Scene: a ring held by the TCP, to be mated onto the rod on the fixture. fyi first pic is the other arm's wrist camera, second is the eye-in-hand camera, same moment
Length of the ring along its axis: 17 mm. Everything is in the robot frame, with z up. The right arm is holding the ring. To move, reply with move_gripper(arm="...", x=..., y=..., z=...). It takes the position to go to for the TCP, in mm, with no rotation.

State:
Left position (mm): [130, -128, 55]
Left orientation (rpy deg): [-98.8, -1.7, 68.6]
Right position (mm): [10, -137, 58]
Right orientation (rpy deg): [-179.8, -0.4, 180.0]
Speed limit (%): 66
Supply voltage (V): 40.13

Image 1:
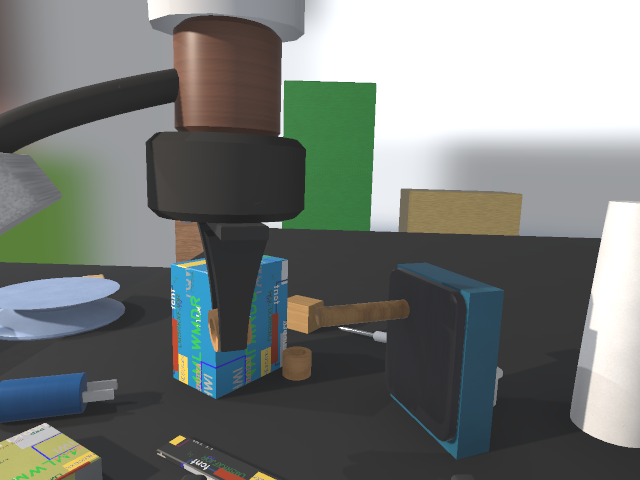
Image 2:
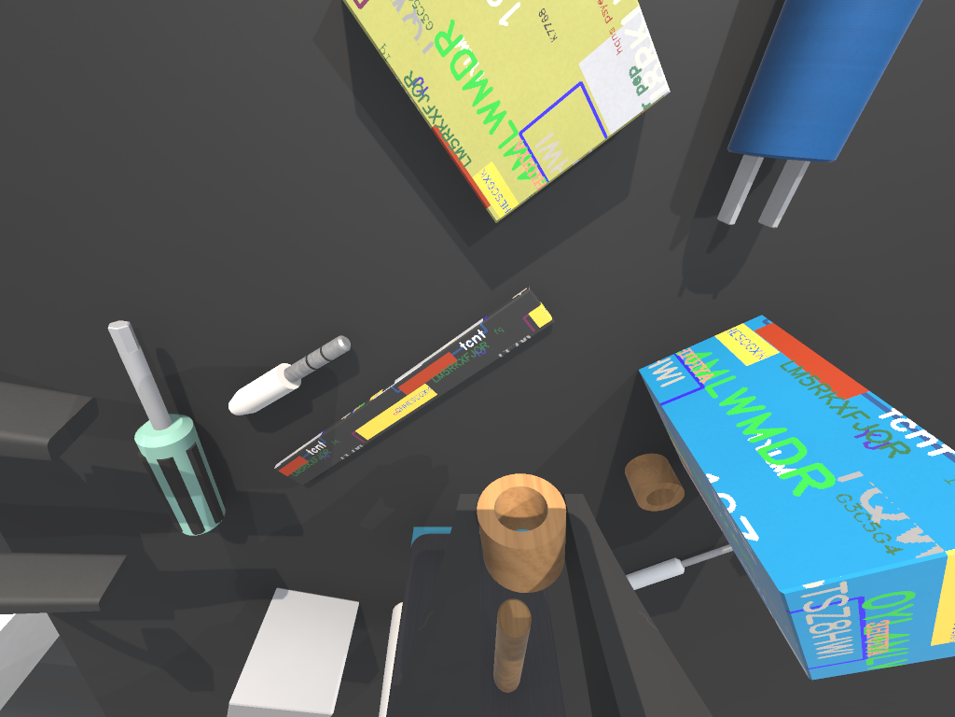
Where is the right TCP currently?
[10, -137, 58]
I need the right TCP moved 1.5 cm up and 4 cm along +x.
move_gripper(arm="right", x=50, y=-137, z=73)
